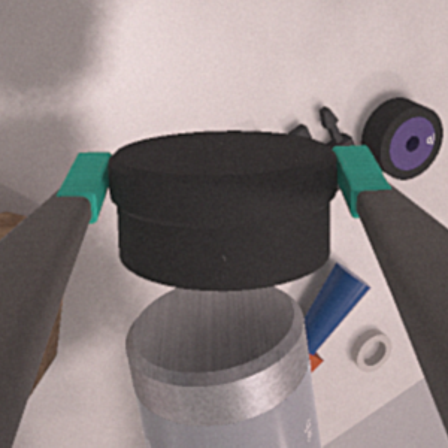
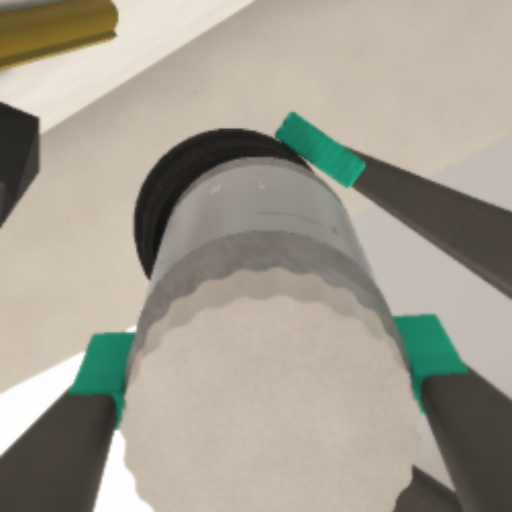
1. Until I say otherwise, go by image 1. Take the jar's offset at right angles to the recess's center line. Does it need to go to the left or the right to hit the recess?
right
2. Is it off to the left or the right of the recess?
left
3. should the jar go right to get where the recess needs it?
yes
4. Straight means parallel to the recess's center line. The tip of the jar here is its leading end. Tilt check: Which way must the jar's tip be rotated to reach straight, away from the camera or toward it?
The tip must be rotated 7° away from the camera.
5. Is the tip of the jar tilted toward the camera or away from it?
toward
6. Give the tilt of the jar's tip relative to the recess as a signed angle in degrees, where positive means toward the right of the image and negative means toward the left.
-7°
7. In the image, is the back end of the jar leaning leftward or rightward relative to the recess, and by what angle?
Rightward, 7°
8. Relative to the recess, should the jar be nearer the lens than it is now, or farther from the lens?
Nearer
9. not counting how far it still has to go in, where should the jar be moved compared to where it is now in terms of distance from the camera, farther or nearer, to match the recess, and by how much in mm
nearer, 2.2 mm
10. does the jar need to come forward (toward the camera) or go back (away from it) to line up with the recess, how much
forward, 2.2 mm
